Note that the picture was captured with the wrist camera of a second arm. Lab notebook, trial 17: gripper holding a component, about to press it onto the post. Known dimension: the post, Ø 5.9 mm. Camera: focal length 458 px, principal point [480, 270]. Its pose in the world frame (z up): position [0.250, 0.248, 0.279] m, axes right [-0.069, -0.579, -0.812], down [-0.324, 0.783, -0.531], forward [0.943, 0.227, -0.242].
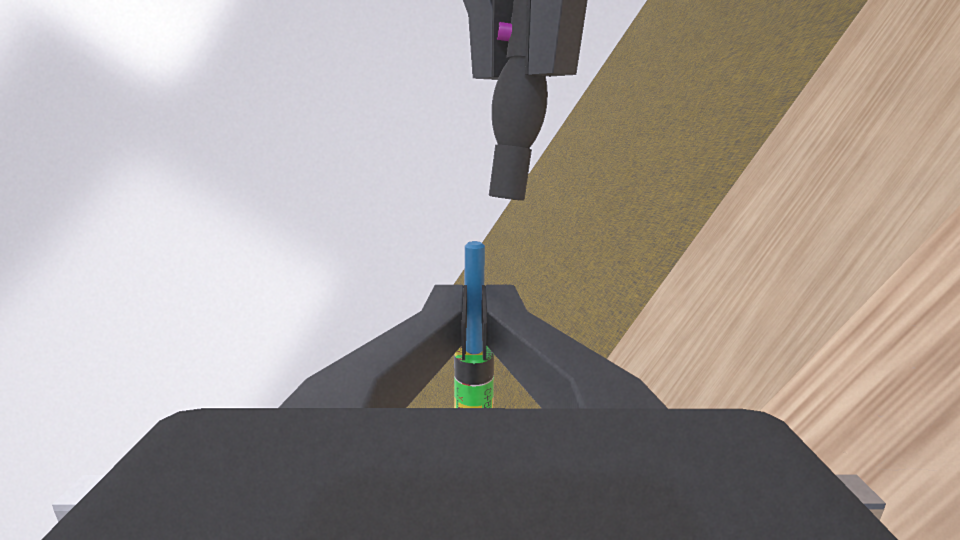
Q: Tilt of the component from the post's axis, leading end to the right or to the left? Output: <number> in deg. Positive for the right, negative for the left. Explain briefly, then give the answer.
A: Leading end at [506, 198]
30 mm back along its center line: [520, 93]
If it were straight, that would be at [509, 91]
The difference has a component of 12.3 px to the right
At about 3.53 px/mm, that's 12.3 / 3.53 = 3.5 mm
Its back end leans asin(3.5 / 30) = 7° that way, so its leading end points to the left
Final answer: -7
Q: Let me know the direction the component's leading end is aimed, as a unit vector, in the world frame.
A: [-0.12, 0.88, -0.46]
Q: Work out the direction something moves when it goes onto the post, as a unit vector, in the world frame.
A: [0.00, 0.82, -0.57]
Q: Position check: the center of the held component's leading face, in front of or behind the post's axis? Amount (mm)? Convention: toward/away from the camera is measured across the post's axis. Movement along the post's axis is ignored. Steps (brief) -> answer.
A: Leading end at [506, 198], post at [474, 243]
Gap along the axis ≈ 10.8 mm
Pushed straight on, it lands at [505, 233]
Its miss has a component of 10.3 px away from the viewer
Scale that way ≈ 0.87 px/mm
Offset = 10.3 / 0.87 = 11.8 mm
Final answer: Behind, 11.8 mm
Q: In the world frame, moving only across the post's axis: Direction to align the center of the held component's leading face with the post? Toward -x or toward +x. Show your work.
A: Move to the right ≈ -9.1 mm, along [-0.09, -0.57, -0.82]
Move away from the viewer ≈ -11.8 mm, along [1.00, -0.05, -0.08]
x: -9.1 × -0.09 + -11.8 × 1.0 = -11.0 mm
Final answer: -x
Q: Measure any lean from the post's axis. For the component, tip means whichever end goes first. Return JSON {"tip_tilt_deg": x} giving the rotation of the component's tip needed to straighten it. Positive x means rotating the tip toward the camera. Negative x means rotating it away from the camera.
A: {"tip_tilt_deg": -8}
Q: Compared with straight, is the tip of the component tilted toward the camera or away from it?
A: The tip is tilted 8° toward the camera.
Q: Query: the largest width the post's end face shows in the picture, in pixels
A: 14 px
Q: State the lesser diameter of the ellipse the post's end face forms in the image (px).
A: 4 px
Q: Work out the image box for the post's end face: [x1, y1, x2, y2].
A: [467, 241, 481, 244]
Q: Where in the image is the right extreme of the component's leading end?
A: [524, 200]
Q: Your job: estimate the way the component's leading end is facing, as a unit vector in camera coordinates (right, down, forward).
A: [-0.13, 0.97, 0.20]
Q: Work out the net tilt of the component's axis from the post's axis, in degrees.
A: 10°
